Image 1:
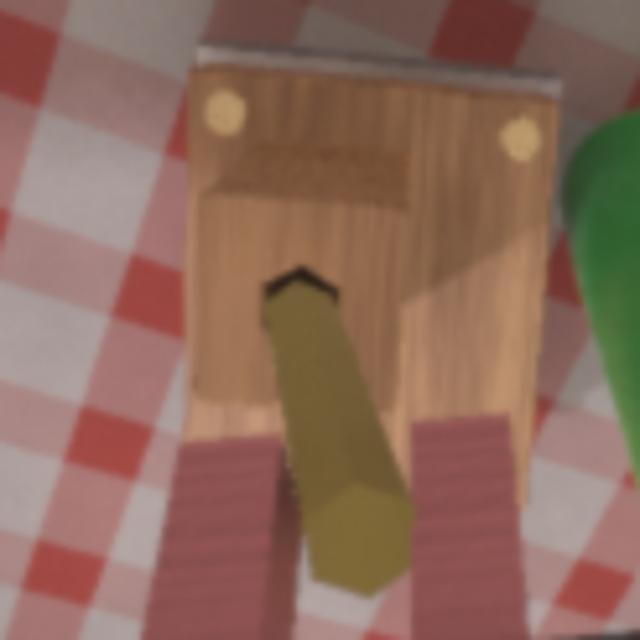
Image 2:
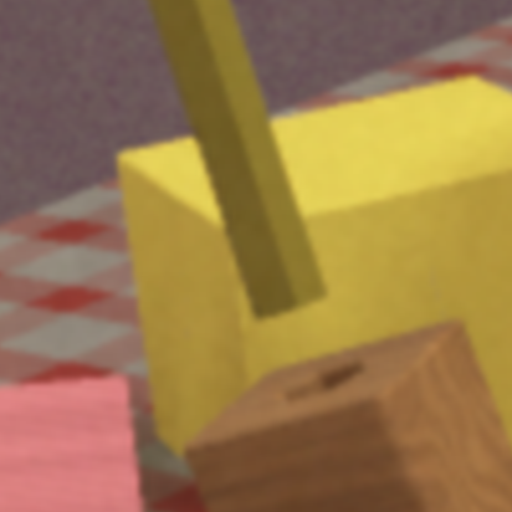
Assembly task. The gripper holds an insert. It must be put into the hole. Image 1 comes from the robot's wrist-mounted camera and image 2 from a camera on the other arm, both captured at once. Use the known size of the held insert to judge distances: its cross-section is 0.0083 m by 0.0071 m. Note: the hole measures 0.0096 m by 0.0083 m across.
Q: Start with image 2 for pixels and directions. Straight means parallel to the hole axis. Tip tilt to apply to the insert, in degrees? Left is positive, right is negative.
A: -4°

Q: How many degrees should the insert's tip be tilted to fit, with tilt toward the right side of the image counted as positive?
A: 4°

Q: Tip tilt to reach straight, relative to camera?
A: 7° away from the camera.

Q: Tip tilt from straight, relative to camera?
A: 7° toward the camera.

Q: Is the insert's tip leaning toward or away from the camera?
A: It's leaning toward the camera.
